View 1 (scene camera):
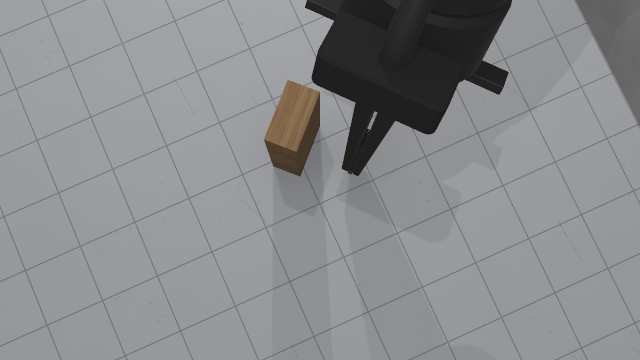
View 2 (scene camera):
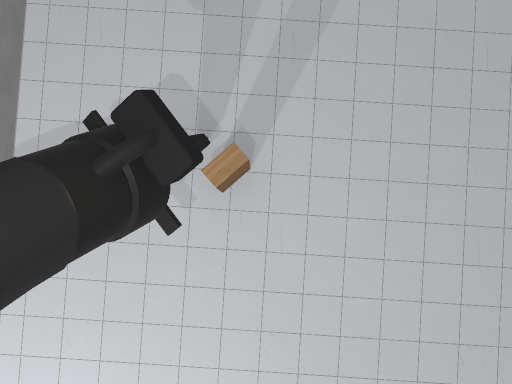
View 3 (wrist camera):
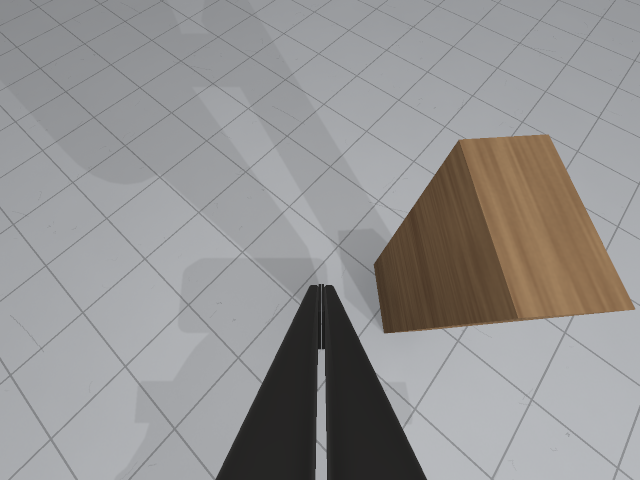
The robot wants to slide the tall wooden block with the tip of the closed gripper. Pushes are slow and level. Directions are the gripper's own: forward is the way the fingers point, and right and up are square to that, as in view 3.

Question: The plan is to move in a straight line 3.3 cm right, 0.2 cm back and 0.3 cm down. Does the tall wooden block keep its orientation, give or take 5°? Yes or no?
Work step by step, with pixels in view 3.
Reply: The push goes from (321, 299) to (391, 307).
In view 3, it goes mostly right.
The center of mass is at (432, 274). Projected to the push's height, it's at (400, 293).
The push's line passes below the center of mass.
Pushing right, below the center of mass, turns it counterclockwise.
Answer: No
